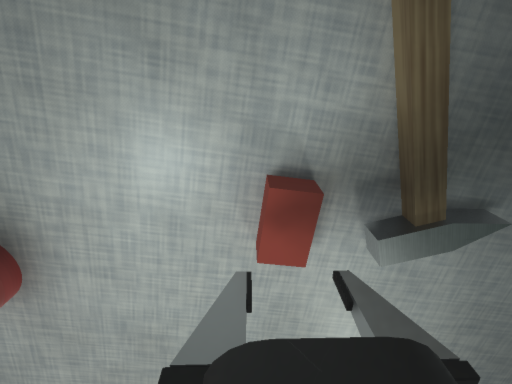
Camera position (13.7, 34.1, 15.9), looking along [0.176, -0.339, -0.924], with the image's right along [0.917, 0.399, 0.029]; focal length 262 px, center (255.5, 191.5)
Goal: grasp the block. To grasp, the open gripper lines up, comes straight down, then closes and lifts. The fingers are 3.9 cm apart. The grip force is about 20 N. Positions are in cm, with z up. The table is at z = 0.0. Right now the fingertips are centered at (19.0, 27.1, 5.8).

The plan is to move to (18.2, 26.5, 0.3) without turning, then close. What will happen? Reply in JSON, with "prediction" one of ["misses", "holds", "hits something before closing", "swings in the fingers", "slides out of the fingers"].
{"prediction": "hits something before closing"}

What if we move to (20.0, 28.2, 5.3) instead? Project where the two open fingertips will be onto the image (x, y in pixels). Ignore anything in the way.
(279, 257) and (358, 256)

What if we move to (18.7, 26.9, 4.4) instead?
(245, 259) and (318, 258)

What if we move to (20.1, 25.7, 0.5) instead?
(257, 243) and (314, 242)

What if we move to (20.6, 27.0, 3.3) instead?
(276, 256) and (343, 255)

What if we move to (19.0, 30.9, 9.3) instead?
(302, 260) and (427, 258)

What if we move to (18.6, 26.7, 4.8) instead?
(240, 265) and (315, 264)

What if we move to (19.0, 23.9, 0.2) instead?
(233, 256) and (287, 255)
